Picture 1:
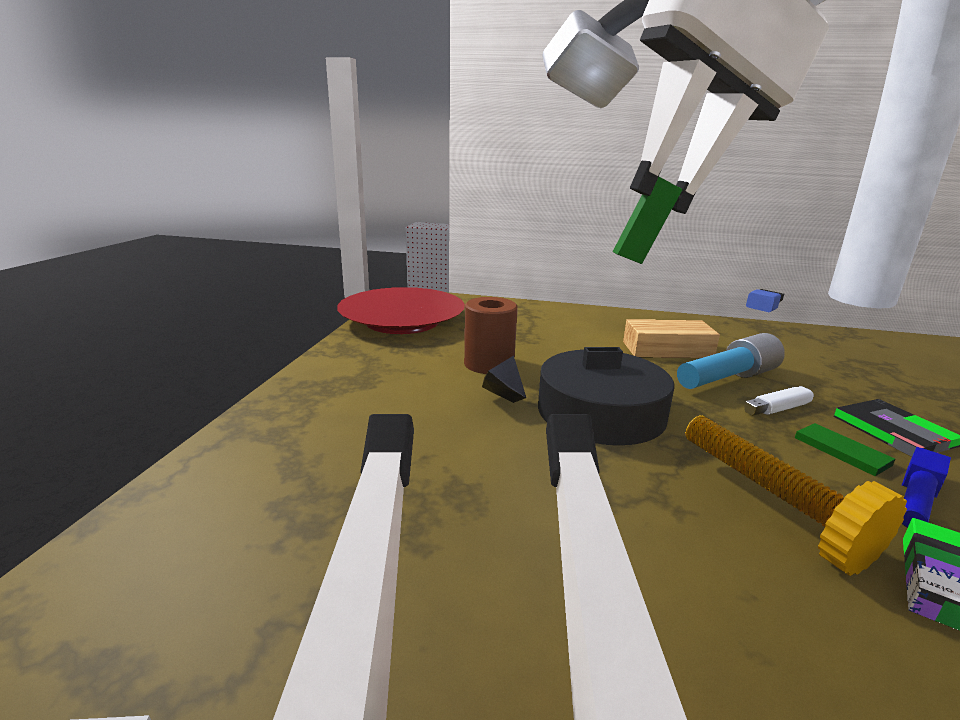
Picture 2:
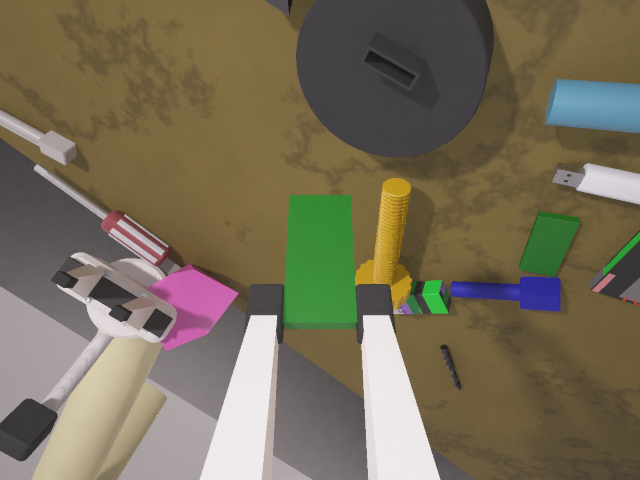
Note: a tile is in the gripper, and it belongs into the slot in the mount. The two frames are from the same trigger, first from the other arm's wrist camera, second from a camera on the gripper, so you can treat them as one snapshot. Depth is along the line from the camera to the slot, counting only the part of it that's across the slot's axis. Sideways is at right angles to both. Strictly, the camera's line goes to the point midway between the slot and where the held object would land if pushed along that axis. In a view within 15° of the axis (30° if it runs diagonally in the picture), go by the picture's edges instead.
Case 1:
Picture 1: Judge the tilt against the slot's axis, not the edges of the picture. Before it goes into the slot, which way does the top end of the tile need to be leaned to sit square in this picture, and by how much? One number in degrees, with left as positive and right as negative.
20°
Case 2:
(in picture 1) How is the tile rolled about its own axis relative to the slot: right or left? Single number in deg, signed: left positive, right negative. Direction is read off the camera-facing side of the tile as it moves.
-19
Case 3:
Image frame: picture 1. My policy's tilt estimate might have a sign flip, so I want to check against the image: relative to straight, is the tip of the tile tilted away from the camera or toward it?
The tip is tilted toward the camera.
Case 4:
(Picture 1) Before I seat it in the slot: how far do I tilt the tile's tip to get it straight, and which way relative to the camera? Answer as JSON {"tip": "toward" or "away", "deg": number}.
{"tip": "away", "deg": 8}
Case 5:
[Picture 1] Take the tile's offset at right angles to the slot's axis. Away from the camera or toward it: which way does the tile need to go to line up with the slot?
away
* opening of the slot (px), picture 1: [603, 349]
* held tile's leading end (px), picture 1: [627, 258]
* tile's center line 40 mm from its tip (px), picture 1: [663, 189]
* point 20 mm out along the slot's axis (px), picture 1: [607, 319]
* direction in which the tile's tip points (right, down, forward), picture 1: [-0.39, 0.85, 0.34]
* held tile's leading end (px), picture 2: [319, 199]
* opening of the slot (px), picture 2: [389, 68]
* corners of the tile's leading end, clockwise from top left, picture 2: [289, 194], [350, 194], [349, 203], [290, 203]
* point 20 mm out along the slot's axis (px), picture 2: [375, 93]
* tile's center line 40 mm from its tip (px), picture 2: [319, 311]
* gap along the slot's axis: 62.3 mm
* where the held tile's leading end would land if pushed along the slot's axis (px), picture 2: [371, 104]
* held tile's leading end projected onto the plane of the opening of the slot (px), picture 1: [612, 360]
